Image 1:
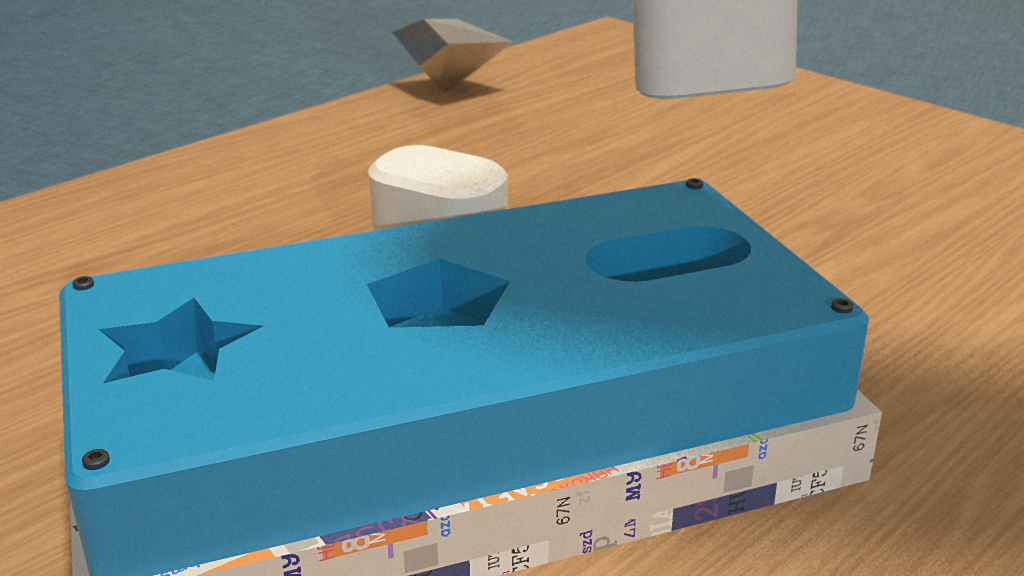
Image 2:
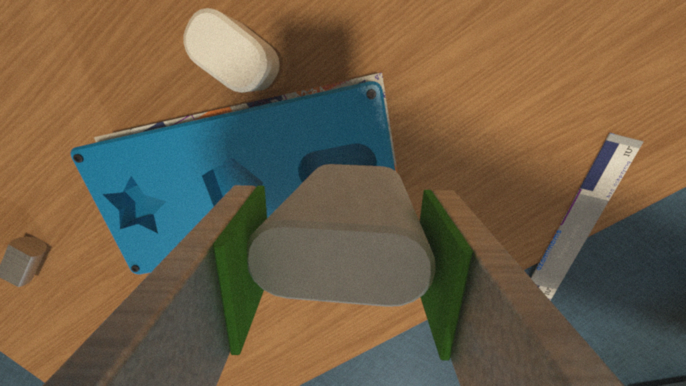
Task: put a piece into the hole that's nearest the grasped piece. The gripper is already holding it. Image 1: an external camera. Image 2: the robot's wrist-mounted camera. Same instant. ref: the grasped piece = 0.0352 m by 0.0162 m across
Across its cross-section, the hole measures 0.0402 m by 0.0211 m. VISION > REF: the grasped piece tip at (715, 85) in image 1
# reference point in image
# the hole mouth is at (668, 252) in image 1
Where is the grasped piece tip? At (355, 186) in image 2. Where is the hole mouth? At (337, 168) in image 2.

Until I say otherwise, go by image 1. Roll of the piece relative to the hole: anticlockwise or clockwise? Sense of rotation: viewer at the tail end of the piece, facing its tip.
Clockwise
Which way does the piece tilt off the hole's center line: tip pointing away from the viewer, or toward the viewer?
Toward
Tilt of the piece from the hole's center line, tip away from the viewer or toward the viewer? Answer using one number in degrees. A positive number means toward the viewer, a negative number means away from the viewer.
4
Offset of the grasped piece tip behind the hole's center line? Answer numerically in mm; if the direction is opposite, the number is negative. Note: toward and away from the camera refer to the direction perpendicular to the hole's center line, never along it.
6
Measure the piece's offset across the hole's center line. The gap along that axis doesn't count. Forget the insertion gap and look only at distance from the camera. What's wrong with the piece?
Too far from the camera.
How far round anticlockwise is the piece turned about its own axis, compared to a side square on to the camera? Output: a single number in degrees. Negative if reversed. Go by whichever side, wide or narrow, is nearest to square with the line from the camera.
15
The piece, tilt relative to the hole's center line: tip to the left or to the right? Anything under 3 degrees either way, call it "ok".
Right
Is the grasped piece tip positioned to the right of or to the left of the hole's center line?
Right
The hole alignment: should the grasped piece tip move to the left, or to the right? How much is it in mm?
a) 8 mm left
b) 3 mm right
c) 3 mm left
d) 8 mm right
a
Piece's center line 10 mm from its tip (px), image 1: (714, 40)
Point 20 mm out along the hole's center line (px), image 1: (674, 173)
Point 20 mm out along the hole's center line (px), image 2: (334, 180)
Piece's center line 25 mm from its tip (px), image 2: (351, 205)
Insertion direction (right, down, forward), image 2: [0.03, -0.35, 0.94]
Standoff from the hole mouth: 39 mm
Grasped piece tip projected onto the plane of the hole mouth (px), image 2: (355, 160)
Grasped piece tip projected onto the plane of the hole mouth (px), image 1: (702, 242)
